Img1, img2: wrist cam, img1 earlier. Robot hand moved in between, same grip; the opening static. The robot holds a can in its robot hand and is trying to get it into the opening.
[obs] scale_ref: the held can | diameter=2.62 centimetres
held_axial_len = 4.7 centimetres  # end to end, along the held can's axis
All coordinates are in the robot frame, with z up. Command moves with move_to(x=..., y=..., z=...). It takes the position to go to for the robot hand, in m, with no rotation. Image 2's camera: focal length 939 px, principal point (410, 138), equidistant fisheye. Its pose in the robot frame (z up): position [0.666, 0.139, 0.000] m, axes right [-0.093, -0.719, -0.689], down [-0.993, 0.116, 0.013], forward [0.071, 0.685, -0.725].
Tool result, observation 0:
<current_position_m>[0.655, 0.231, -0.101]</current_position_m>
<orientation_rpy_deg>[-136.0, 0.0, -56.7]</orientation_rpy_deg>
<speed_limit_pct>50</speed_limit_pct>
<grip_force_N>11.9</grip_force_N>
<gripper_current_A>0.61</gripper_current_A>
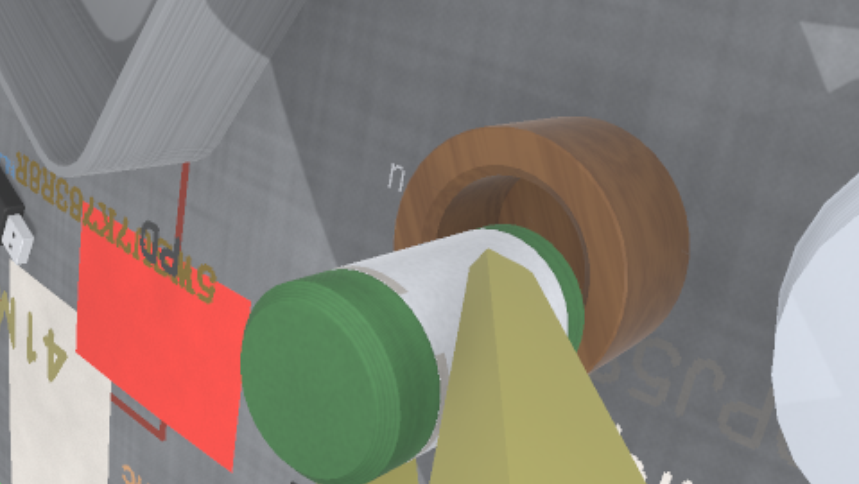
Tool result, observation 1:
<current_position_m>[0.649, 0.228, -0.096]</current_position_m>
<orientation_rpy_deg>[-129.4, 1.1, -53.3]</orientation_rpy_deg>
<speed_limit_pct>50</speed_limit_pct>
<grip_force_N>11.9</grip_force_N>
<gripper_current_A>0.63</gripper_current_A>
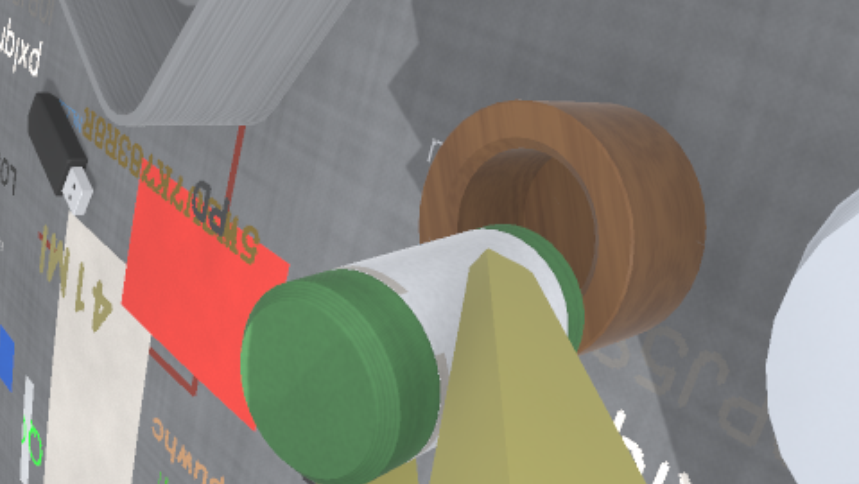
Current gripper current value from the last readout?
0.63 A
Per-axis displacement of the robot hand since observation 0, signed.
[-0.006, -0.003, 0.005]
